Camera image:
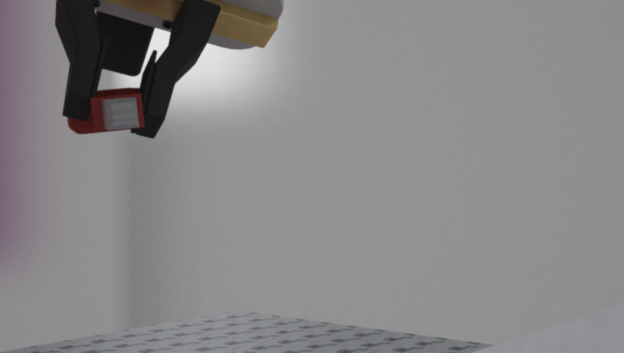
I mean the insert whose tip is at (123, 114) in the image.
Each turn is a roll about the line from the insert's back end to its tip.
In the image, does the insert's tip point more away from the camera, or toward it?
Toward

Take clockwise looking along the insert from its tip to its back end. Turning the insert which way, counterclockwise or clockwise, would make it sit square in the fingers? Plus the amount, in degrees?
20° clockwise

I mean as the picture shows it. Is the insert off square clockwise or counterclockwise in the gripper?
Counterclockwise

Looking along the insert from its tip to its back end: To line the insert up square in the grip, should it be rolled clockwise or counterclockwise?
Clockwise
